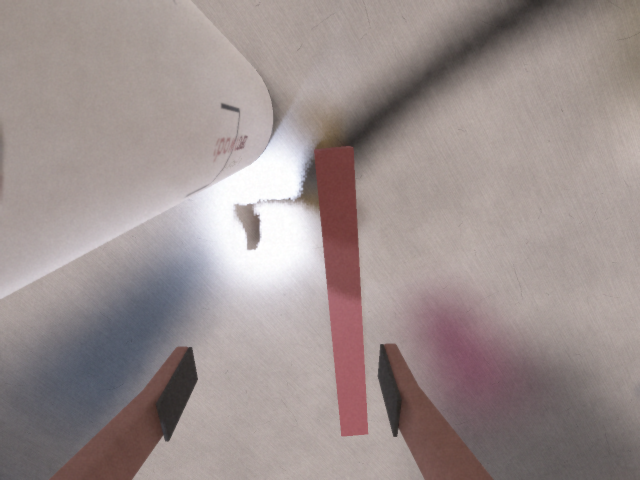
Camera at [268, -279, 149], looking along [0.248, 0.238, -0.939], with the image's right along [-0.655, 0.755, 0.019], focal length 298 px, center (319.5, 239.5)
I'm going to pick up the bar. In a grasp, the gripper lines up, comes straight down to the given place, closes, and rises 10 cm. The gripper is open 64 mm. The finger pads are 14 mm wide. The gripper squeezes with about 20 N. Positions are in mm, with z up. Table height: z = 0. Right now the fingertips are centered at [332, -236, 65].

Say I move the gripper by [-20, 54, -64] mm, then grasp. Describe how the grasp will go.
A finger hits the bar on the way in.
